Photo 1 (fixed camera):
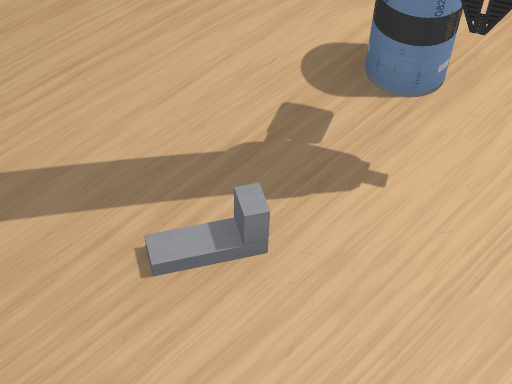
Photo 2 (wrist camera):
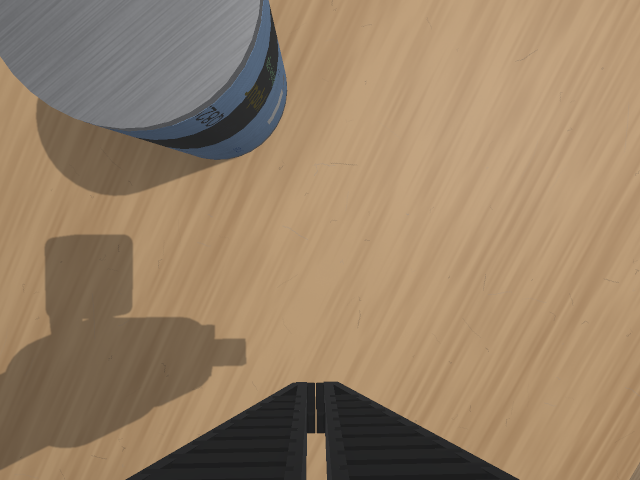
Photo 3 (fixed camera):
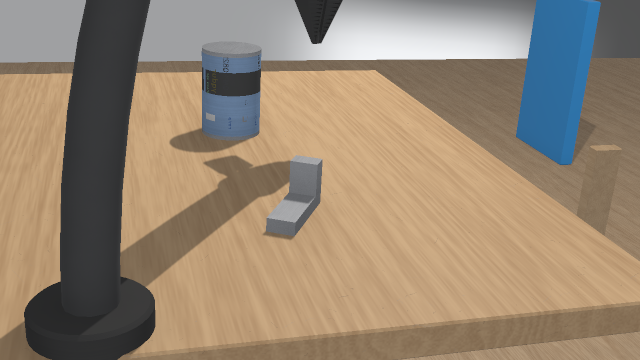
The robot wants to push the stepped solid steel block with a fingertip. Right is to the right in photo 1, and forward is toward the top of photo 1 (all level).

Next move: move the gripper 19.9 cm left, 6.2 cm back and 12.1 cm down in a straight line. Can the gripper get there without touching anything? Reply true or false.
true
